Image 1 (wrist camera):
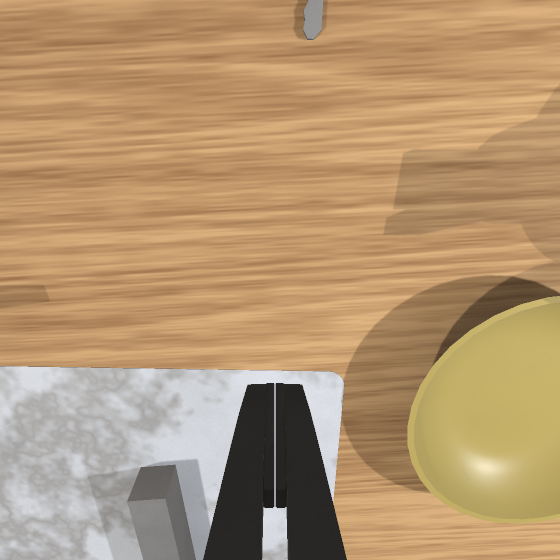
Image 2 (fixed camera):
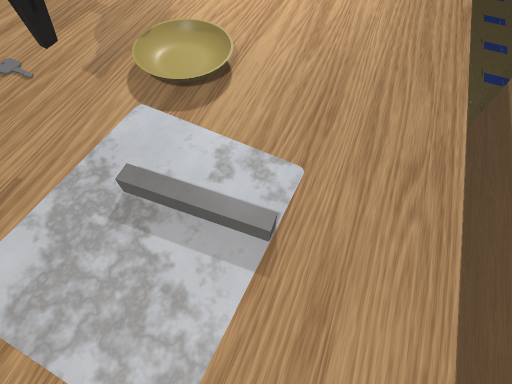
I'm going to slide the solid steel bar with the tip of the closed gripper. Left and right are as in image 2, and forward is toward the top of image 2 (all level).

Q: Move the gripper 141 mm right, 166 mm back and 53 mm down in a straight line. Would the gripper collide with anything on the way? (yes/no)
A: no
